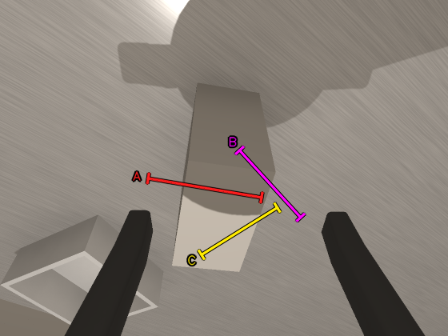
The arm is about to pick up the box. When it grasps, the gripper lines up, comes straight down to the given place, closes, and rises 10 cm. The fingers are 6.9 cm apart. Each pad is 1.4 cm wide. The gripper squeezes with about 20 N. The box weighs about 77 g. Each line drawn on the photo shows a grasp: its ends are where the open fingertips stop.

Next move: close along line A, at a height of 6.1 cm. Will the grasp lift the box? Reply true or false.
true
